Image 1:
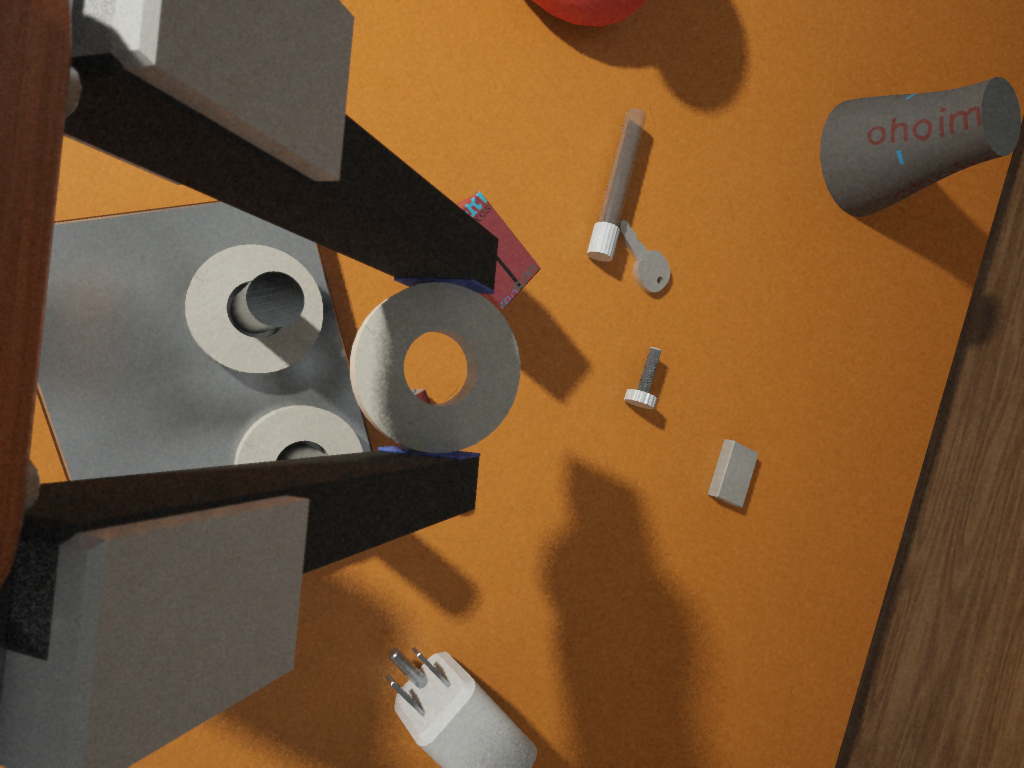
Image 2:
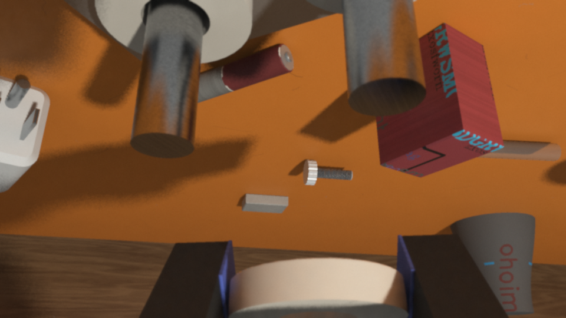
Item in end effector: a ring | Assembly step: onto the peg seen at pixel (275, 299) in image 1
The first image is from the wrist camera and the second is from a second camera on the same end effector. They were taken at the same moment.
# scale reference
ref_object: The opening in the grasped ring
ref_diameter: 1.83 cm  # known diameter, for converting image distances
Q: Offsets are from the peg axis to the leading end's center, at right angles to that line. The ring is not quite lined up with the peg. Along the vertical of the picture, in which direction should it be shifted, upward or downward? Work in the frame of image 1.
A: Upward
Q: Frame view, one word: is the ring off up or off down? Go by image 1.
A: down
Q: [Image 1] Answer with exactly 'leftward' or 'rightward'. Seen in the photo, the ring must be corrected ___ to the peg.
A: leftward
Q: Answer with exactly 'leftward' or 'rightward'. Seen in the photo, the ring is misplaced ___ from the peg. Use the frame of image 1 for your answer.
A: rightward
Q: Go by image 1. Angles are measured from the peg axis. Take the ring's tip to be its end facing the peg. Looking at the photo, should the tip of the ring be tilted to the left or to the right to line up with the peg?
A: To the left.
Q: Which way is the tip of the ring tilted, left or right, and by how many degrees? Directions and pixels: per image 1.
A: Right, 7 degrees
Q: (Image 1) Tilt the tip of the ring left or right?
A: Left
